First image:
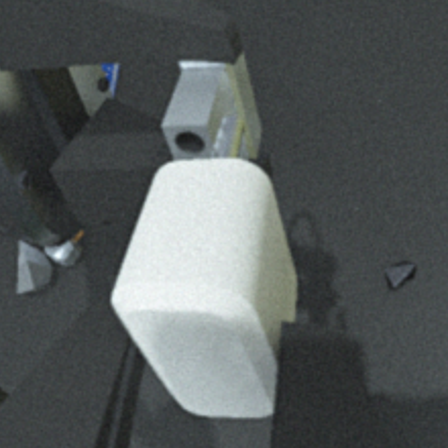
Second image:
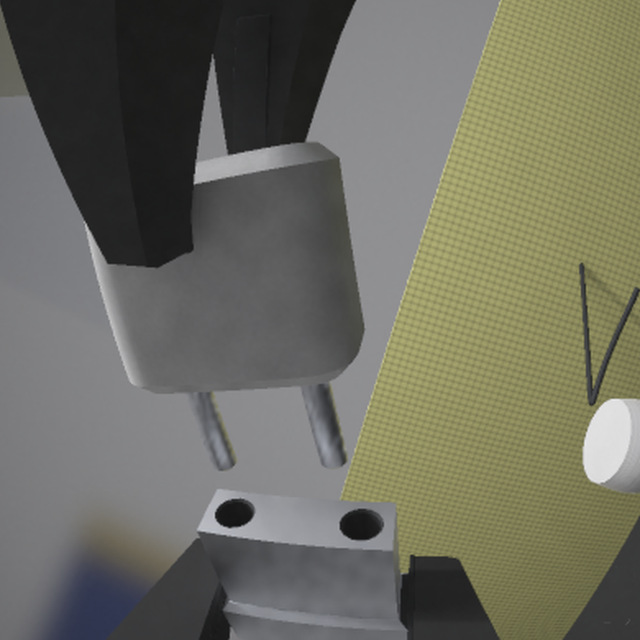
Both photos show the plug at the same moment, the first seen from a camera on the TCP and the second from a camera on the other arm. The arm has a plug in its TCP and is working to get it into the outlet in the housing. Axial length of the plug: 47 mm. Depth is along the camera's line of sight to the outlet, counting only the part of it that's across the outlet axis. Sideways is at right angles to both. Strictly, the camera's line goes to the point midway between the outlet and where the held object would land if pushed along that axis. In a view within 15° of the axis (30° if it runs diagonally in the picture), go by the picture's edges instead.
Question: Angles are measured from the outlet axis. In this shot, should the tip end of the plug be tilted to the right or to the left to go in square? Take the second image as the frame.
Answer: It should be tilted to the left.
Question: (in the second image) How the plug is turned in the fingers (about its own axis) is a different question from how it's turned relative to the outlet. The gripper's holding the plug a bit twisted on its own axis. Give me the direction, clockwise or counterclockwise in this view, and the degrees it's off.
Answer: Counterclockwise, 8°
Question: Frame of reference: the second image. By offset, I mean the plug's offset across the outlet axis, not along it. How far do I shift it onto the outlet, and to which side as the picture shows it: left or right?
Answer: 1 mm to the right
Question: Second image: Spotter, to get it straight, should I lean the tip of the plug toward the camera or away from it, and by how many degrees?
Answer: Away from the camera, 4°
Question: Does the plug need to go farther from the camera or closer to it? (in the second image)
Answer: Closer to the camera, by 12 mm.
